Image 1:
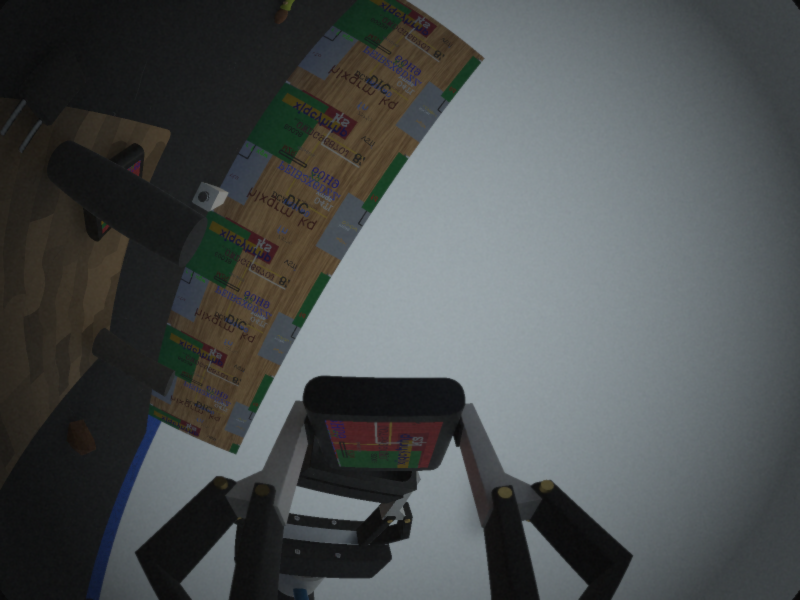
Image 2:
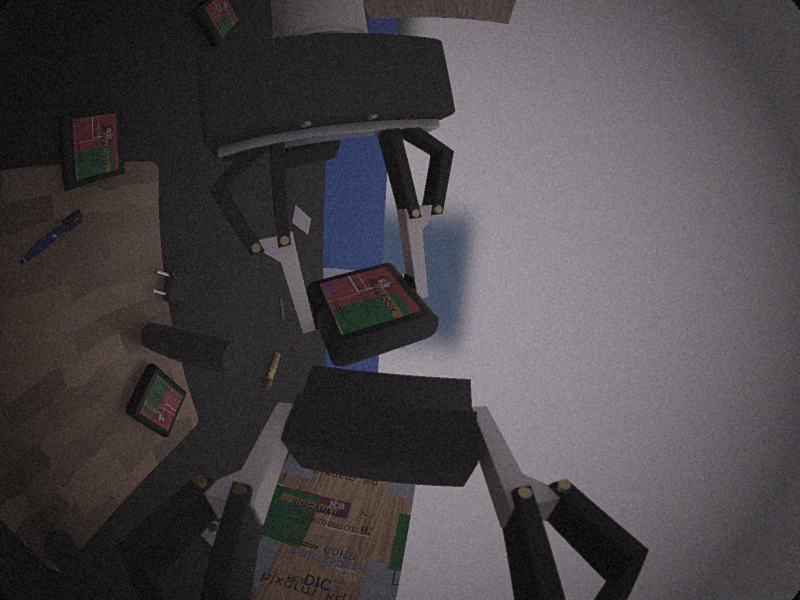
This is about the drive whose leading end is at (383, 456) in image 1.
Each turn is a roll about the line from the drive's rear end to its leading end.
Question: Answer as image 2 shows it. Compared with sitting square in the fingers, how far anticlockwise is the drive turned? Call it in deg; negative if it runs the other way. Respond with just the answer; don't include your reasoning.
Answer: 0
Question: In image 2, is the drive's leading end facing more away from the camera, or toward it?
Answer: toward
